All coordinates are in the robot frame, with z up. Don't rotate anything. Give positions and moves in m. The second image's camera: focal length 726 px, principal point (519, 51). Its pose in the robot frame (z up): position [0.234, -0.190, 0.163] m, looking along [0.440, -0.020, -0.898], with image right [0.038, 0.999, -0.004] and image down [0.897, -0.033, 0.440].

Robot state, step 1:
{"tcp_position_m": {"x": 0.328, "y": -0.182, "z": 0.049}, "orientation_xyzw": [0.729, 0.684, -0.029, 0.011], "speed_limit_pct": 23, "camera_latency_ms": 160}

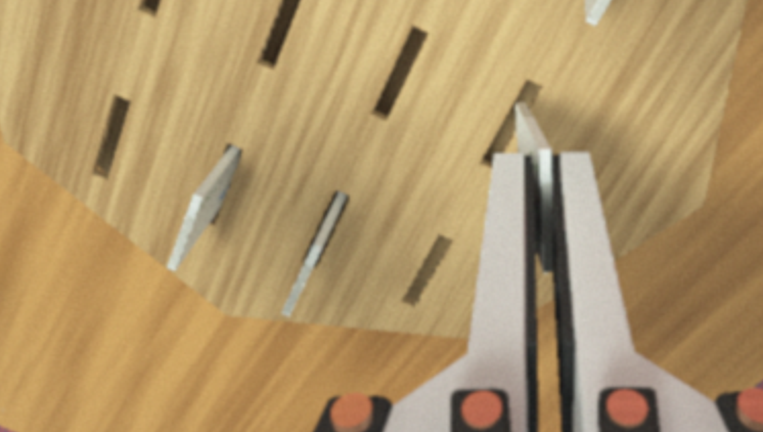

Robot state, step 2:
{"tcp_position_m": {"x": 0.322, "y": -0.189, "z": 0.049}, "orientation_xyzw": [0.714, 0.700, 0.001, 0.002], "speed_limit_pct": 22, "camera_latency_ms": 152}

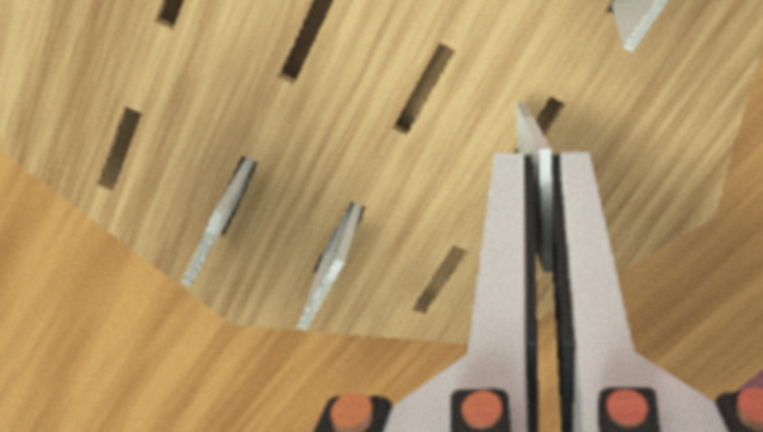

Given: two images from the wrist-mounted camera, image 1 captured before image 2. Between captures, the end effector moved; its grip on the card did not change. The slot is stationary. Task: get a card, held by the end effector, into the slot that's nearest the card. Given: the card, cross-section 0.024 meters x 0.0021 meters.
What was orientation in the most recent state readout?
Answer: [0.714, 0.700, 0.001, 0.002]

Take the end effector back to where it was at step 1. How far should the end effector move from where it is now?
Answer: {"x": 0.006, "y": 0.007, "z": 0.000}

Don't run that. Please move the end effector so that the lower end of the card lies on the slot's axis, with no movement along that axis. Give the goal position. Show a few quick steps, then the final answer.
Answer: Now at {"x": 0.322, "y": -0.189, "z": 0.049}
Move by {"x": 0.004, "y": 0.002, "z": 0.000}
x: 0.322 + 0.004 = 0.326
y: -0.189 + 0.002 = -0.187
z: 0.049 + 0.000 = 0.049
Final answer: {"x": 0.326, "y": -0.187, "z": 0.049}
